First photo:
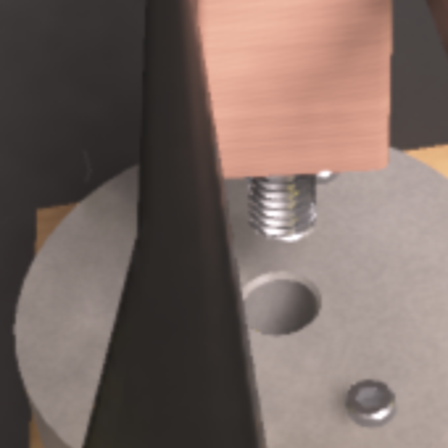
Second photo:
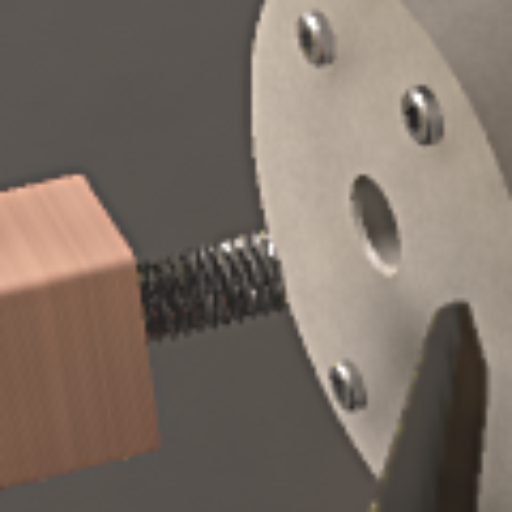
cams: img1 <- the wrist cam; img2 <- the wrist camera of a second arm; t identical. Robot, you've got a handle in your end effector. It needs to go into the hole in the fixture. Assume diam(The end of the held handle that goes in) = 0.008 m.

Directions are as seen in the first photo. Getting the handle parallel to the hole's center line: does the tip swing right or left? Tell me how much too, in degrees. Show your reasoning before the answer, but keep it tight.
Tip at (281, 219)
20 mm back along its center line: (280, 77)
If it were straight, that would be at (254, 80)
The difference has a component of 26.6 px right
At about 9.18 px/mm, that's 26.6 / 9.18 = 2.9 mm
Its back end leans asin(2.9 / 20) = 8° that way, so its tip points left
=> Right, 8 degrees
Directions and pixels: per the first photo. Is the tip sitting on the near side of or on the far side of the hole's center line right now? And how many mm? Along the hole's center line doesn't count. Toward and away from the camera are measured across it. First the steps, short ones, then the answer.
The first photo: tip at (281, 219), hole at (278, 302)
The second photo: tip at (274, 271), hole at (375, 225)
Let g be the gap along the axis, d the offset away from the first photo's camera, and s the offset to the right in the first photo
s ≈ 2.2 mm
In the first photo it looks 8.9 mm out along the axis: 0.71 g + 0.7 d - 0.01 s = 8.9
In the second photo it looks 1.3 mm across the axis (down is positive): 0.87 d - 0.49 s = 1.3
Solving: g = 9.9 mm, d = 2.7 mm
=> Far side, 2.7 mm
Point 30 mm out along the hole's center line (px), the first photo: (237, 97)
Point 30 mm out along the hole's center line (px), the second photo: (79, 320)
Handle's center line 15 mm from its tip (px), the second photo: (118, 309)
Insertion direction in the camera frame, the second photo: [0.84, -0.26, 0.48]
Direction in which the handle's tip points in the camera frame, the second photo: [0.91, -0.21, 0.36]
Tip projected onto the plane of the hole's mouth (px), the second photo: (367, 241)
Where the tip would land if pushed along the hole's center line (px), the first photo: (294, 283)
